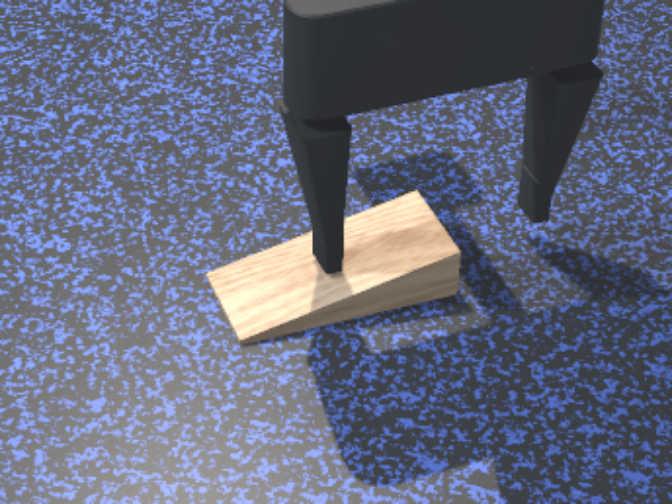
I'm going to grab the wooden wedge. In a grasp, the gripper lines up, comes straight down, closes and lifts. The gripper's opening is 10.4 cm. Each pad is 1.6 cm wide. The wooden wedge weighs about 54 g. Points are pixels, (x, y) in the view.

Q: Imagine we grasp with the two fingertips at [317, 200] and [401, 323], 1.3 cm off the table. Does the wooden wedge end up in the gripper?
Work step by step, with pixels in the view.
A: Way in: clear.
The fingers overlap it by 0.7 cm from their tips.
Width at the pads: 5.3 cm
Once gripped, the pads press on it head-on.
Weight: about 54 g
Center of mass: [360, 265], 0.1 cm horizontally from the middle of where it's gripped
The pads can hold that.
Answer: Yes
